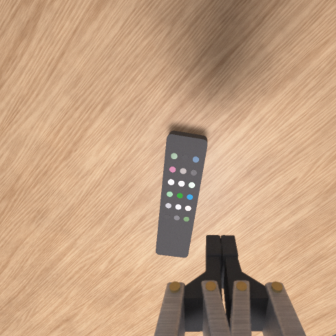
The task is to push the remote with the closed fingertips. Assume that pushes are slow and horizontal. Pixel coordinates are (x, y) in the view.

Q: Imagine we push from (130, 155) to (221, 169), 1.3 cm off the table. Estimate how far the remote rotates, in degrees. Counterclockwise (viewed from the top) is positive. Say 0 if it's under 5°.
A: -42
